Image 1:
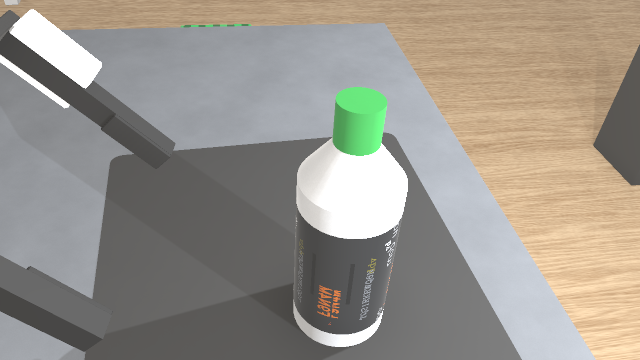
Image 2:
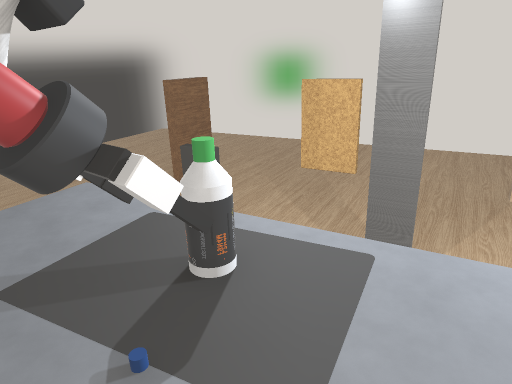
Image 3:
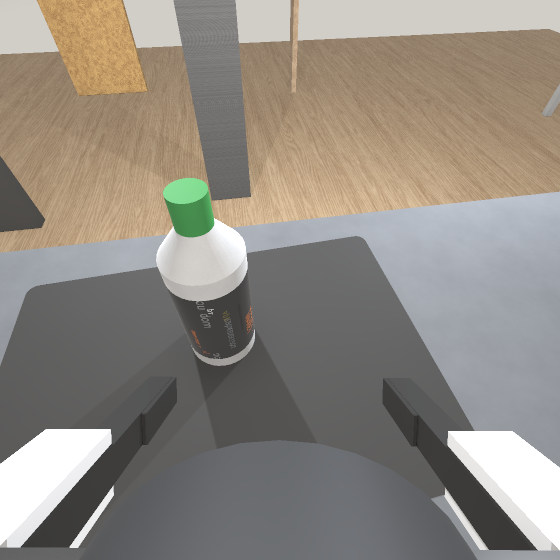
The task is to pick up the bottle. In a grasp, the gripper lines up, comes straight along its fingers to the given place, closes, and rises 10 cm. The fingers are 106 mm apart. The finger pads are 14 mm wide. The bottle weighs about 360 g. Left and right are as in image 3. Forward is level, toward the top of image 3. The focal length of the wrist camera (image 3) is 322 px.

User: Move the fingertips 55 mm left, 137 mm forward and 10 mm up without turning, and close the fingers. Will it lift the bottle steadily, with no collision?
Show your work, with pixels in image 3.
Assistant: Open fingertips: (139, 208) and (277, 209)
Their height above the table: 147 mm
Way in: clear.
The fingers overlap it by 52 mm from their tips.
Width at the pads: 27 mm
Once gripped, the pads press on it head-on.
Weight: about 360 g
Center of mass: (212, 293)
The pads can hold that.
Answer: Yes

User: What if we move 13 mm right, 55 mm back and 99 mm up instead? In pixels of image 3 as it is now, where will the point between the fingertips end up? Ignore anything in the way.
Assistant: (354, 484)

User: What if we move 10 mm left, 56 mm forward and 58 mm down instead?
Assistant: (266, 346)
